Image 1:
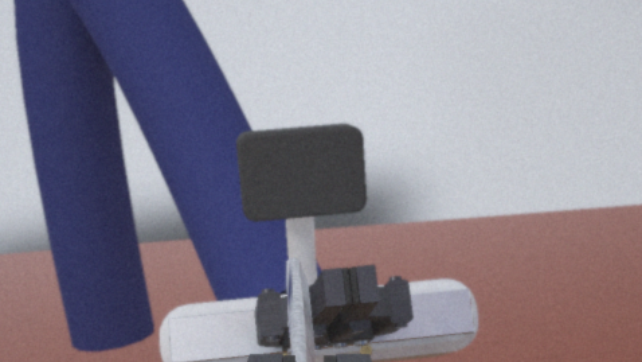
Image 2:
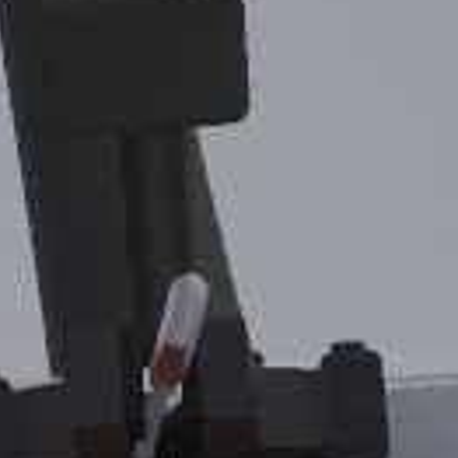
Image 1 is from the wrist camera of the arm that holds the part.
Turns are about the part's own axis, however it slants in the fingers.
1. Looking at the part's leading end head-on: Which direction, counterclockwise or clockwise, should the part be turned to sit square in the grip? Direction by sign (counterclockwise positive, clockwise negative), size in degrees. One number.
19
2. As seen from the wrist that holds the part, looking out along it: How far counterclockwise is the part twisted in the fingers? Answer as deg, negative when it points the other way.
19
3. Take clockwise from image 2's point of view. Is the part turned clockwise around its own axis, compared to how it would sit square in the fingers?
yes
